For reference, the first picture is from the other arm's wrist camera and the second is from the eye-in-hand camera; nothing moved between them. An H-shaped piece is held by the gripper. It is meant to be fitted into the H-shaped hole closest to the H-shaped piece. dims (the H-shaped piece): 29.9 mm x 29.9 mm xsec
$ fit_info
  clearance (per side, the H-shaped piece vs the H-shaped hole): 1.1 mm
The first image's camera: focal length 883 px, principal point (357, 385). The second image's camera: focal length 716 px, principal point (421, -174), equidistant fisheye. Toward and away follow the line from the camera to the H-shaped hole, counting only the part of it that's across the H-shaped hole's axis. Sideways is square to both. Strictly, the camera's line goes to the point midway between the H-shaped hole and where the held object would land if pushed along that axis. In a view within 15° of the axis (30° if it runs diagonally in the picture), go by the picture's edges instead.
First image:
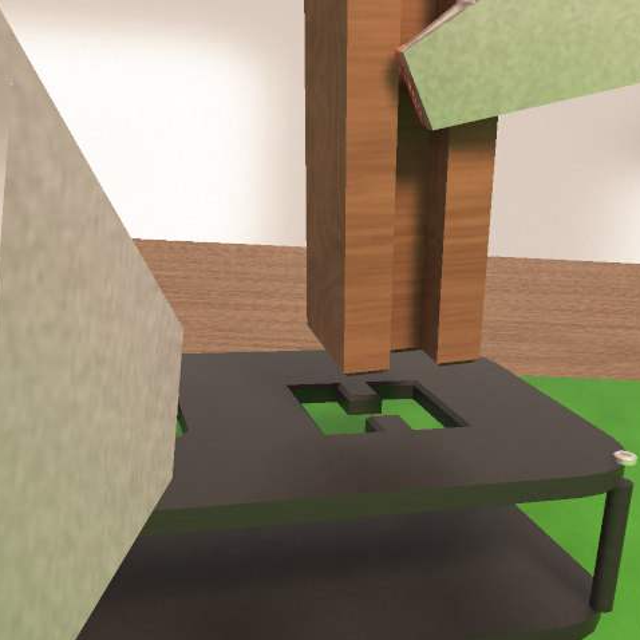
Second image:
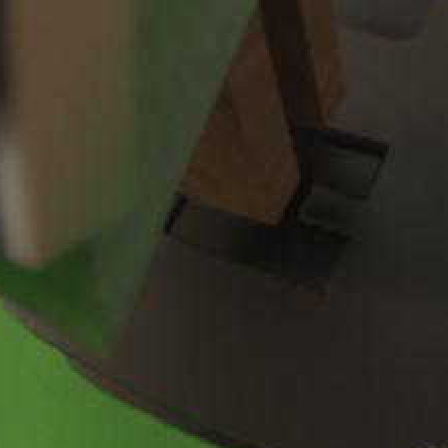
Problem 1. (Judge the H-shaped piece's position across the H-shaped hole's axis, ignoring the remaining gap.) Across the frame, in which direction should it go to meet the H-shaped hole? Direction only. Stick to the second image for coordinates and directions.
right

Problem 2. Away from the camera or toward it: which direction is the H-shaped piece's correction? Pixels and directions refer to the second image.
Toward the camera.

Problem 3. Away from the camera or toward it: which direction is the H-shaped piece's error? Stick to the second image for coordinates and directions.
Away from the camera.

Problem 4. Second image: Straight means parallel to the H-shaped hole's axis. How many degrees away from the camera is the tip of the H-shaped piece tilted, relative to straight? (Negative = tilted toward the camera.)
-7°

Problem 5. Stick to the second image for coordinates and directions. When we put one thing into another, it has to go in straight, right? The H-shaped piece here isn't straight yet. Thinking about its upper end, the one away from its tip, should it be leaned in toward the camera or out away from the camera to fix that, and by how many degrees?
In toward the camera, 7 degrees.

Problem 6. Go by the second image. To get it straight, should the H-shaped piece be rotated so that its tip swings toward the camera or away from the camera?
Away from the camera
